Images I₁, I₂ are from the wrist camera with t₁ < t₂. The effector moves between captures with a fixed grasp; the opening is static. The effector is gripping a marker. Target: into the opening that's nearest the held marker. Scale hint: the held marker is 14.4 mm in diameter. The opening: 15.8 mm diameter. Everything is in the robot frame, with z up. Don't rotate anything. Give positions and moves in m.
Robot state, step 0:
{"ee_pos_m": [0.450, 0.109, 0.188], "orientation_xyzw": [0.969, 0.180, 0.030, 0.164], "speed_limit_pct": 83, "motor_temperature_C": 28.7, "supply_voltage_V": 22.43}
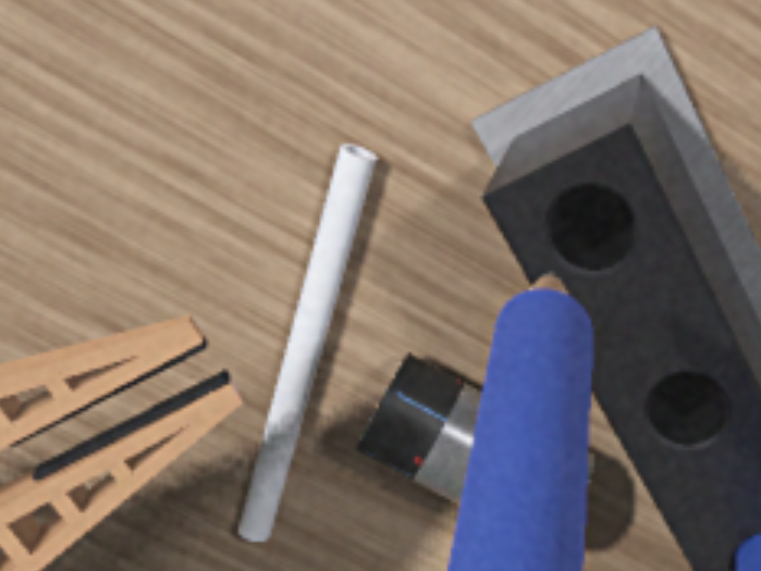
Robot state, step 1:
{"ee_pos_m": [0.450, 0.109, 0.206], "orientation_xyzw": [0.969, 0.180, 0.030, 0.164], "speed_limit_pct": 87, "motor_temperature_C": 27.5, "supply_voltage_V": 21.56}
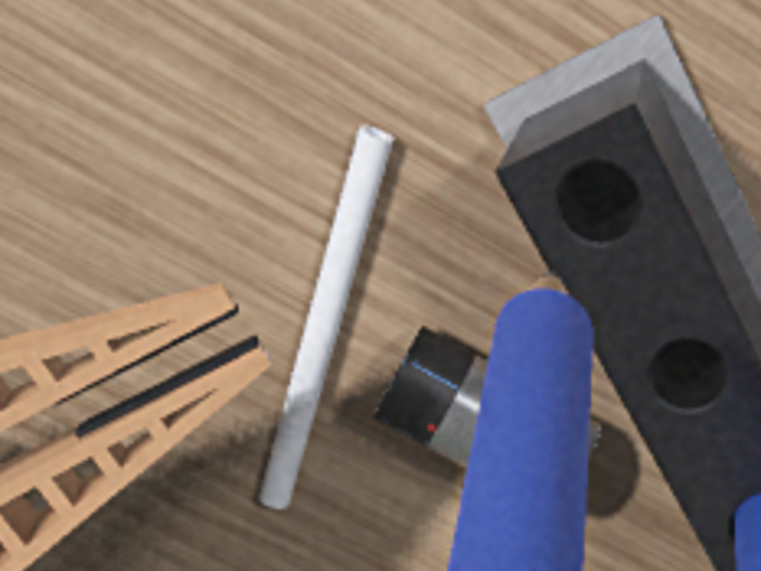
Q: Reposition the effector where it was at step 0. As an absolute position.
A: [0.450, 0.109, 0.188]
